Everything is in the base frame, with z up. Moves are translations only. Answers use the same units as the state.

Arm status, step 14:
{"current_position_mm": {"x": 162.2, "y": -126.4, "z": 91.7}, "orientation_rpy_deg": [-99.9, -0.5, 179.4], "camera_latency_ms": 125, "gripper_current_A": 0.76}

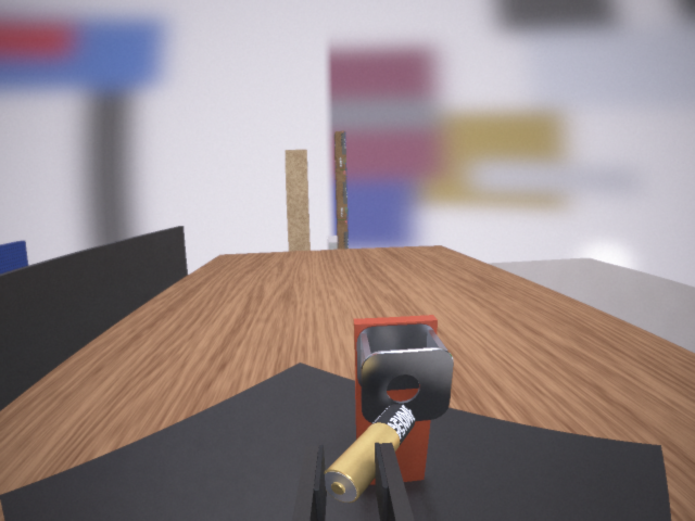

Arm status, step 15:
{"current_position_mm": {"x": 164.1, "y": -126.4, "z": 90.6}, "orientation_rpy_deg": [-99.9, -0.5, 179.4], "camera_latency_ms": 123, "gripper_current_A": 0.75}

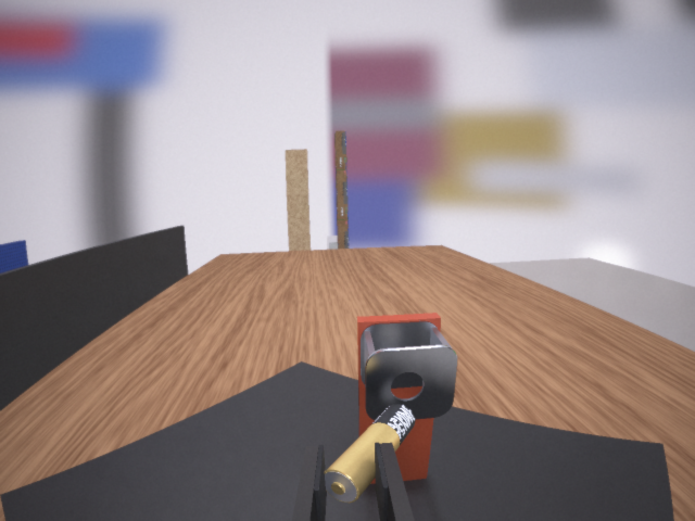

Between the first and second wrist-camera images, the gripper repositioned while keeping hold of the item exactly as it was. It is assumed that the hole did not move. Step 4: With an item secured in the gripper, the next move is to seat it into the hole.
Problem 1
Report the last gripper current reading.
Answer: 0.75 A
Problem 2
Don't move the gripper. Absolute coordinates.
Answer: {"x": 164.1, "y": -126.4, "z": 90.6}
